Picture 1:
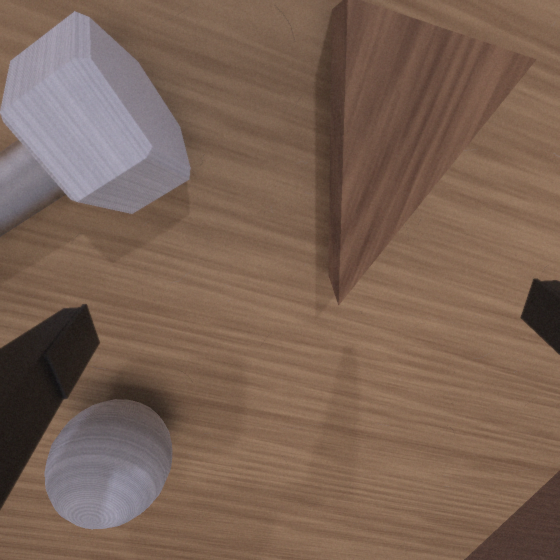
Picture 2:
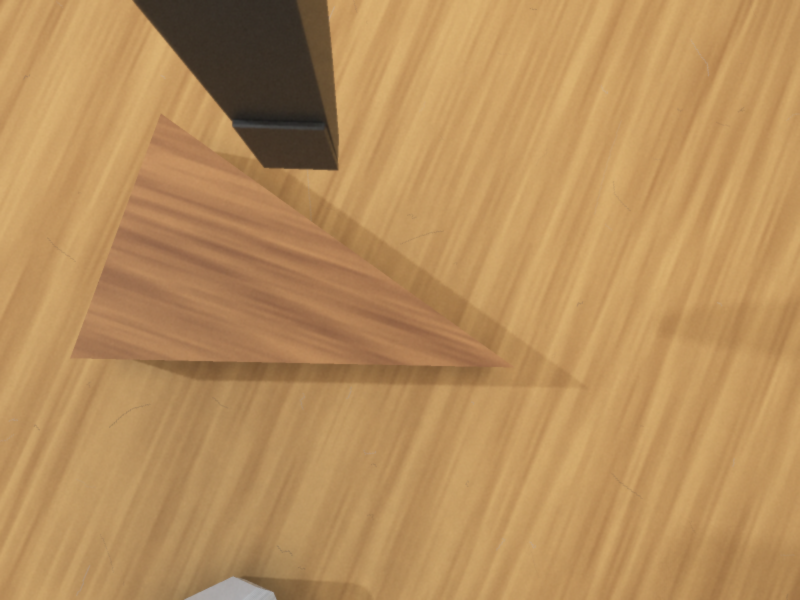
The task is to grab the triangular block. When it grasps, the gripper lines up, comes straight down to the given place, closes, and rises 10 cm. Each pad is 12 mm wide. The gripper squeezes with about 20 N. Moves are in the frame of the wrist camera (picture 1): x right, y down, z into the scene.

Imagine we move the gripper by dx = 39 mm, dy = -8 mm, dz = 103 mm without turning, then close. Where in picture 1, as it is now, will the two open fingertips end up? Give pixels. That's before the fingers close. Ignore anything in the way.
(267, 285) and (470, 273)

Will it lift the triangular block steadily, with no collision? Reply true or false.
true

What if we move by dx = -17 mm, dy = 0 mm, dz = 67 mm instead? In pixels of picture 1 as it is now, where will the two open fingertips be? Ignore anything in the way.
(132, 305) and (384, 290)

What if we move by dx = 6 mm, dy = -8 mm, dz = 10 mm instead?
(135, 291) and (524, 269)

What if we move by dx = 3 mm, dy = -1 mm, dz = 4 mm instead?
(113, 315) and (528, 292)

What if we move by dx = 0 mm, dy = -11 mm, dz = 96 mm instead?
(189, 279) and (401, 267)

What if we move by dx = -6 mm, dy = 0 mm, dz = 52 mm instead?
(146, 307) and (424, 291)
